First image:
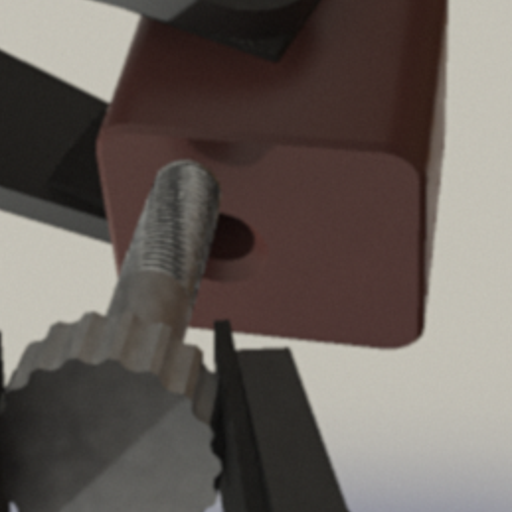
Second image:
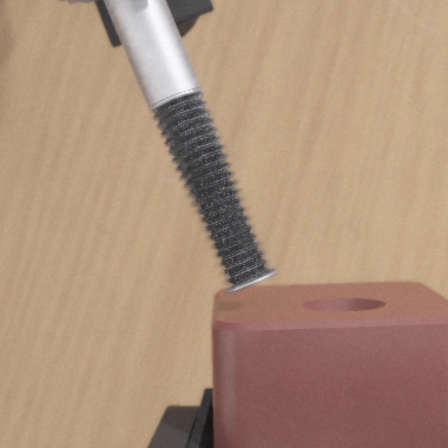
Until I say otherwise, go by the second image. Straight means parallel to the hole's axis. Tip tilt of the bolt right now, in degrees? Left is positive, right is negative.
-21°
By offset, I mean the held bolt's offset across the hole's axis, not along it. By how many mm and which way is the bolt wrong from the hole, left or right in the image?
12.6 mm left
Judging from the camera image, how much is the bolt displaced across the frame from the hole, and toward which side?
12.6 mm toward the left
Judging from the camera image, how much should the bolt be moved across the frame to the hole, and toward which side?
12.6 mm toward the right
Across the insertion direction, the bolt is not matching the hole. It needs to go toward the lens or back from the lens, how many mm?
Back from the lens, 2.7 mm.
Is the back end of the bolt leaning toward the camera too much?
No
